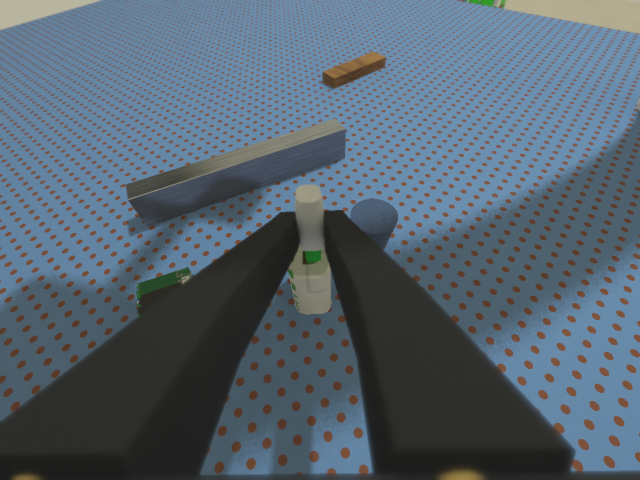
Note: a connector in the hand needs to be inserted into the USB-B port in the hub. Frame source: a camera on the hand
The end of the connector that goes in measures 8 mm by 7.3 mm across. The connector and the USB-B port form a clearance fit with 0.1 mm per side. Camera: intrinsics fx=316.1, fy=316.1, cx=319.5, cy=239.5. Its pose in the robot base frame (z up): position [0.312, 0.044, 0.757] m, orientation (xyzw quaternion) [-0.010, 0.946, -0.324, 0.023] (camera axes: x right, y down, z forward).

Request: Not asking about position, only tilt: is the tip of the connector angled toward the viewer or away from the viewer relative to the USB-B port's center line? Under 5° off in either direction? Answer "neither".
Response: neither
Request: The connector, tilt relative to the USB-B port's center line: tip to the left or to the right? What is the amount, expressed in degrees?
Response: 0.0°
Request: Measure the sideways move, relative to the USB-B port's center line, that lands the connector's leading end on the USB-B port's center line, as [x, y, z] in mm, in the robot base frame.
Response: [1.9, 0.8, 0.0]
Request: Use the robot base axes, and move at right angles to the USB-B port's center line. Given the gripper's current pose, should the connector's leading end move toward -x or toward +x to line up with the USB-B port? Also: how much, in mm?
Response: +x, 1.9 mm
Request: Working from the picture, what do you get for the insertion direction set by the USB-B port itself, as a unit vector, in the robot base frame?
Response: [0.00, 0.00, -1.00]
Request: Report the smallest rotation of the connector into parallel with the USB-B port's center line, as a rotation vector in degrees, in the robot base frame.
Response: [0, 0, 0]
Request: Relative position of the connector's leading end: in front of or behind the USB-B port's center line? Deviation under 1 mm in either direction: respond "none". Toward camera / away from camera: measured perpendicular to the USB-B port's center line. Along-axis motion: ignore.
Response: none
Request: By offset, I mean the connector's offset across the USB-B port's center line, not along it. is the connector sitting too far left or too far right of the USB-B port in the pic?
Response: too far right
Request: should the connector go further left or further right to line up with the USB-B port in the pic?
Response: further left
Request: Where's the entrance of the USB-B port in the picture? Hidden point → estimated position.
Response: (309, 257)
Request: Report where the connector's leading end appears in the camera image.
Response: (313, 256)
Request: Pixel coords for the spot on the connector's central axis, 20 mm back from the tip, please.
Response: (311, 230)
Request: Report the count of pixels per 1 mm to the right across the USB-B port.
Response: 2.0
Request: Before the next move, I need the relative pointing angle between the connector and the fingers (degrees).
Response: 55.2°
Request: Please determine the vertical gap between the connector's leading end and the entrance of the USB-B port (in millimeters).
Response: 0.2 mm
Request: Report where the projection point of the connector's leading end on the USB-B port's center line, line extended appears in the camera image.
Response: (309, 257)
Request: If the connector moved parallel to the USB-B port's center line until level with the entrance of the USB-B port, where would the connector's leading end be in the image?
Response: (313, 256)
